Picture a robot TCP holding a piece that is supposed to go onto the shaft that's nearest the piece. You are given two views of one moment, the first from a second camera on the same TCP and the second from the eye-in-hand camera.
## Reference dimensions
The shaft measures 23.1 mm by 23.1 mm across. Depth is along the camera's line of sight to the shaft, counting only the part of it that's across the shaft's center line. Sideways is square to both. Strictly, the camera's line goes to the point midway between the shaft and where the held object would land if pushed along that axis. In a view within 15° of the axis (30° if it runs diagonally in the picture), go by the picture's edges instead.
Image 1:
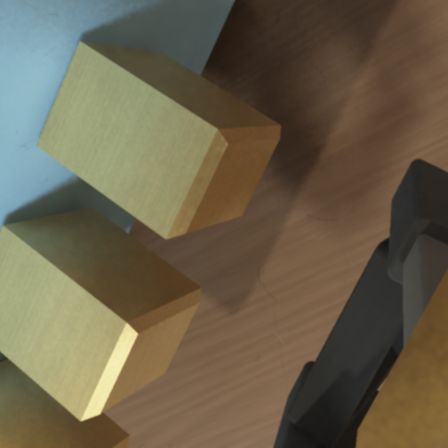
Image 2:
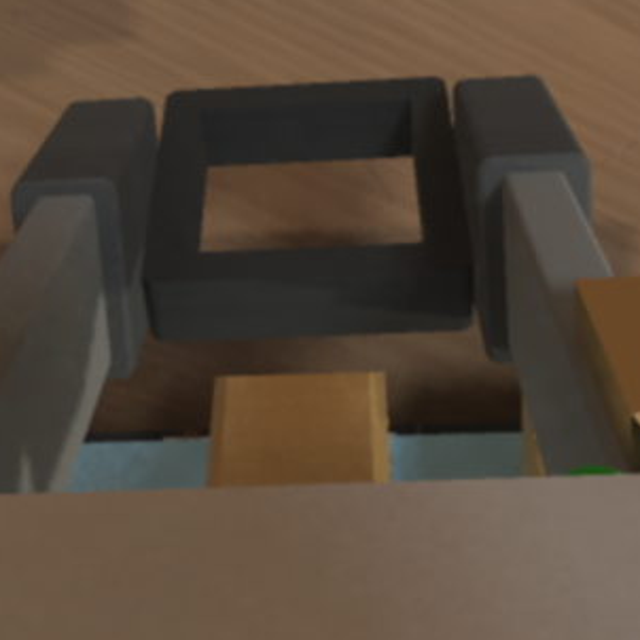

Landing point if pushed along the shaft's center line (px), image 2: (329, 437)
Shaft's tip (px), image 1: (235, 183)
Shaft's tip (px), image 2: (297, 430)
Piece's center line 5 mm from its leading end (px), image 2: (307, 196)
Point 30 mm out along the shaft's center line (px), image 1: (360, 265)
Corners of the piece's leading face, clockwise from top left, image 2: (174, 146), (445, 133), (475, 332), (150, 345)
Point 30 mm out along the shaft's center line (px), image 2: (277, 253)
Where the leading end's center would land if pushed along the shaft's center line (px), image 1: (223, 201)
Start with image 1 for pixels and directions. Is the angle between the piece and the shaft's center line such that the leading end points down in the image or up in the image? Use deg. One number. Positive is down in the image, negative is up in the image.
0
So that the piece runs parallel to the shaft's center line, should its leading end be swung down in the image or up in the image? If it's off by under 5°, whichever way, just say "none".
none
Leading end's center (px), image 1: (368, 300)
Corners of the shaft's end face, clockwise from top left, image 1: (228, 143), (279, 138), (241, 215), (185, 233)
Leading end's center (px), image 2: (310, 230)
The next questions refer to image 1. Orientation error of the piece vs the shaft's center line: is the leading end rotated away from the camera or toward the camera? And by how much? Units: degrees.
Away, 1°
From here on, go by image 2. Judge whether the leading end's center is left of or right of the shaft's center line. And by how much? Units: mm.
Right, 4 mm
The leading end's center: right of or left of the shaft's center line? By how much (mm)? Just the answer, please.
Right, 4 mm
